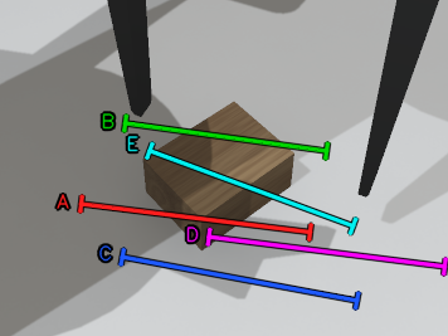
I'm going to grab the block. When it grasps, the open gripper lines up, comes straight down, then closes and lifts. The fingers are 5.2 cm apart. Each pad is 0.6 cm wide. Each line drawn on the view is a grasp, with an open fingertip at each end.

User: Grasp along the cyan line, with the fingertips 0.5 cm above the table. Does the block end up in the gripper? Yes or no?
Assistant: Yes
